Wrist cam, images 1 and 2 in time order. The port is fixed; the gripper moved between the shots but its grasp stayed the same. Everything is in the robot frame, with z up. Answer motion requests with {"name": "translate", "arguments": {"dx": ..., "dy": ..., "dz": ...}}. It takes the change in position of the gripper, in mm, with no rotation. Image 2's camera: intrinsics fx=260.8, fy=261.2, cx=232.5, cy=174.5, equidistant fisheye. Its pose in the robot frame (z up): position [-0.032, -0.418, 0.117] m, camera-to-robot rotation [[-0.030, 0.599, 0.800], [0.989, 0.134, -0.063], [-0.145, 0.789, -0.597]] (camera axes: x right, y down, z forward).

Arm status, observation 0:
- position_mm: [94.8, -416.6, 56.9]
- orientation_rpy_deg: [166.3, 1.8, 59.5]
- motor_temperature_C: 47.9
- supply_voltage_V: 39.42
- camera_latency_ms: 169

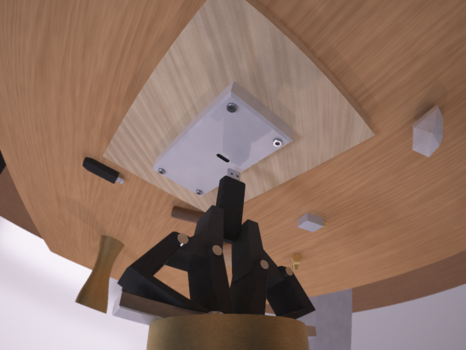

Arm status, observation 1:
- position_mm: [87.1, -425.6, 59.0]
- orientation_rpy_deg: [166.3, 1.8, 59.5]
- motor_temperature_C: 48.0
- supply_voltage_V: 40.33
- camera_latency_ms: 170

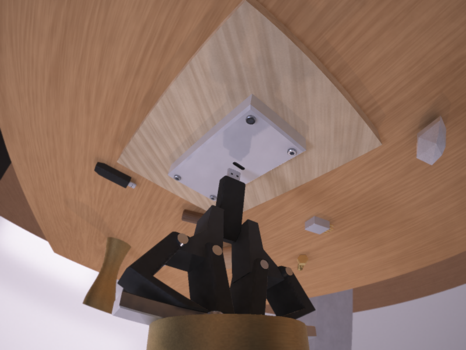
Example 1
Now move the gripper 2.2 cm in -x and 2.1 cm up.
{"name": "translate", "arguments": {"dx": -22.0, "dy": 0.0, "dz": 21.0}}

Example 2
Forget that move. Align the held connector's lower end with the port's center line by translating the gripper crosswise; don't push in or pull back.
{"name": "translate", "arguments": {"dx": 1.7, "dy": 2.1, "dz": 0.0}}
